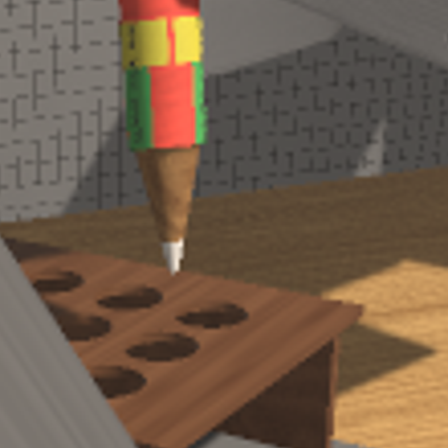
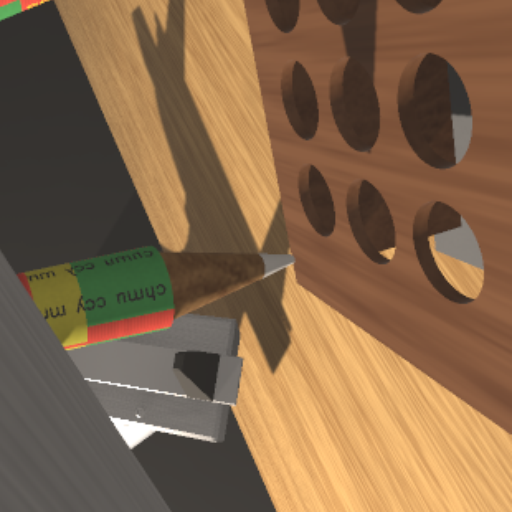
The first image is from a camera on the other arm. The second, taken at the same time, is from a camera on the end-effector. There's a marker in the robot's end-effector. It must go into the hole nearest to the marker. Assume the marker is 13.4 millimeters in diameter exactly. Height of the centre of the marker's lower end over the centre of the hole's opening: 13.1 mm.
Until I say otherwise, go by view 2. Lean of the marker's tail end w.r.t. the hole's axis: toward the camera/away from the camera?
Toward
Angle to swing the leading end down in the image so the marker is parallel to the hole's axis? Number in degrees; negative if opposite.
-6
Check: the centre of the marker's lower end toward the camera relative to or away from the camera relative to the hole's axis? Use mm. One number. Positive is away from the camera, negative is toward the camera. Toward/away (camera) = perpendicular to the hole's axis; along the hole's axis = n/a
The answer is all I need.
-2.3
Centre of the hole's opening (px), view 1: (160, 346)
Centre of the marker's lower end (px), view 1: (173, 271)
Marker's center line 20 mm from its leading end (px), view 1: (167, 154)
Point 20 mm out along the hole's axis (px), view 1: (161, 237)
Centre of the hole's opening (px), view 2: (369, 222)
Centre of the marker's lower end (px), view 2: (292, 258)
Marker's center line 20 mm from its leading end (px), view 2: (167, 285)
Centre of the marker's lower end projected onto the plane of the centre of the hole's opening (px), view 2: (380, 231)
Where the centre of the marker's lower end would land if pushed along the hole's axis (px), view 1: (172, 342)
